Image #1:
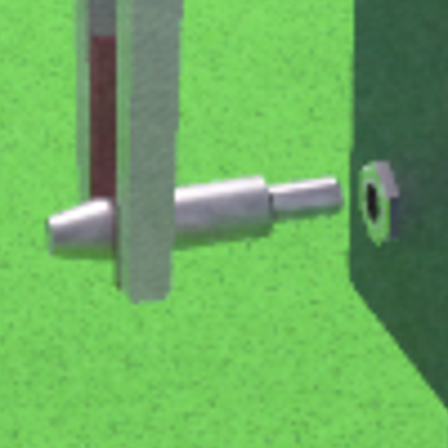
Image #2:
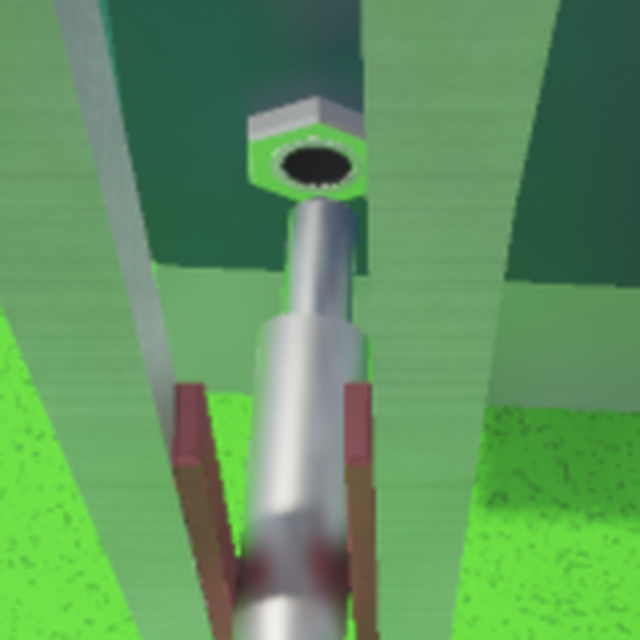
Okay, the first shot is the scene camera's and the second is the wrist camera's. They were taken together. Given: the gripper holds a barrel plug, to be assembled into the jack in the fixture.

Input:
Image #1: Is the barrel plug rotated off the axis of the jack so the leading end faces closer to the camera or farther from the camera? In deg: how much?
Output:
4 degrees closer

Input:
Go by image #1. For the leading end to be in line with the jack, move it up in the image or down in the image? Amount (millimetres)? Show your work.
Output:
Leading end at [340, 195], jack at [373, 203]
Gap along the axis ≈ 5.2 mm
Pushed straight in, it lands at [375, 190]
Its miss has a component of 12.1 px up in the image
Scale that way ≈ 7.16 px/mm
Offset = 12.1 / 7.16 = 1.7 mm
Answer: 1.7 mm down

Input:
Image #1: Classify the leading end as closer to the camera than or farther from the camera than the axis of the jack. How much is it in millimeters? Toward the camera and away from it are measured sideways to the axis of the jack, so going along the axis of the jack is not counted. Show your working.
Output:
Image #1: leading end at [340, 195], jack at [373, 203]
Image #2: leading end at [324, 209], jack at [316, 166]
Let g be the gap along the axis, d the offset away from image #1's camera, and s the offset downward in image #1
s ≈ -1.7 mm
In image #1 it looks 4.4 mm out along the axis: 0.95 g + 0.31 d = 4.4
In image #2 it looks 0.7 mm across the axis (right is positive): -0.89 d + 0.45 s = 0.7
Solving: g = 5.2 mm, d = -1.6 mm
Answer: 1.6 mm closer
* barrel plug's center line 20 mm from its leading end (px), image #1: [201, 215]
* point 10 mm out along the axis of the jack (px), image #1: [305, 211]
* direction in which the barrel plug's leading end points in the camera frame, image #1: [0.98, -0.14, 0.17]
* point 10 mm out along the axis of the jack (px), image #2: [313, 279]
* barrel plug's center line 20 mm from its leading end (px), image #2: [305, 449]
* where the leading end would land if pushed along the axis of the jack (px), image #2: [326, 150]

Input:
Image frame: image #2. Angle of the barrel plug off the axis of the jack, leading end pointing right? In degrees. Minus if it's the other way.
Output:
3

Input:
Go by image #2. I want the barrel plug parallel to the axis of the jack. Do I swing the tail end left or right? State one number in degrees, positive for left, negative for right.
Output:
-3

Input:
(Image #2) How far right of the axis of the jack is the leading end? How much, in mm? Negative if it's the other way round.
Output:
0.7

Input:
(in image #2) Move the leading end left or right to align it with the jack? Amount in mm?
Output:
0.7 mm left
